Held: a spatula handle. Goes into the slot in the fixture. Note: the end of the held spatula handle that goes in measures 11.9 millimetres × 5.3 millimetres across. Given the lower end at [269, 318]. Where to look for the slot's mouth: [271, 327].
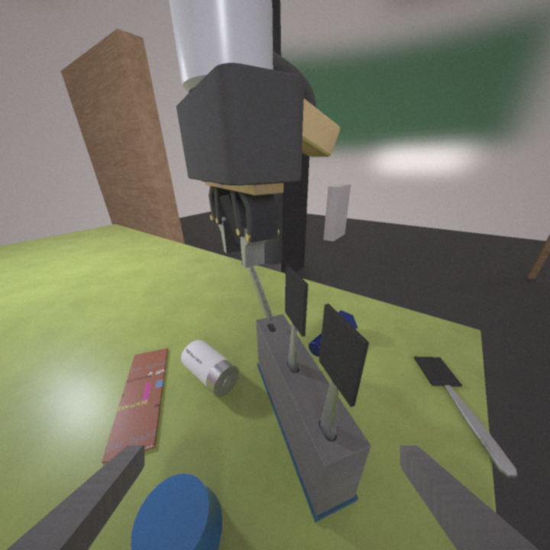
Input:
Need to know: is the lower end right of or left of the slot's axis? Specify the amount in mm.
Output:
left, 1.6 mm
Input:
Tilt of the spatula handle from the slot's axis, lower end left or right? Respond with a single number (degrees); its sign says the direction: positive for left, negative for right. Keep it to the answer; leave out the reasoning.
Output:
-16
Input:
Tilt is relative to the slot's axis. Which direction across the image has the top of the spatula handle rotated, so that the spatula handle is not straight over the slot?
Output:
Left
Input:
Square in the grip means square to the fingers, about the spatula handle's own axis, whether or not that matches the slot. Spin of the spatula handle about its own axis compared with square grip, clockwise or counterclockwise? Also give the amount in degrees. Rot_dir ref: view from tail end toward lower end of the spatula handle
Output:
Unclear from this view: probably between 25 deg clockwise and 6 deg counterclockwise. A closer look or another angle would help.
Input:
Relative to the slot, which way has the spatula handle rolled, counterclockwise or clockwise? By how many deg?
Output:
Hard to tell from this view: somewhere between 1 deg counterclockwise and 32 deg counterclockwise. I'd look again from closer, or from another side.
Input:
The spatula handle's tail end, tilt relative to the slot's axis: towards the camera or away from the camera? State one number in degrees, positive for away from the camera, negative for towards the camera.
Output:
1
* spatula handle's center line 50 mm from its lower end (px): [253, 274]
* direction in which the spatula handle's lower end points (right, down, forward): [0.29, 0.86, 0.43]
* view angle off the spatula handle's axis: 56 deg
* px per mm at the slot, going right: 1.0
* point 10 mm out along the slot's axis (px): [271, 319]
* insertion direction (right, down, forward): [0.02, 0.89, 0.46]
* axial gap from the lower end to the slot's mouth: 11.0 mm
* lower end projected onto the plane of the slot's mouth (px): [270, 328]
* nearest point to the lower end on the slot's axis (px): [271, 318]
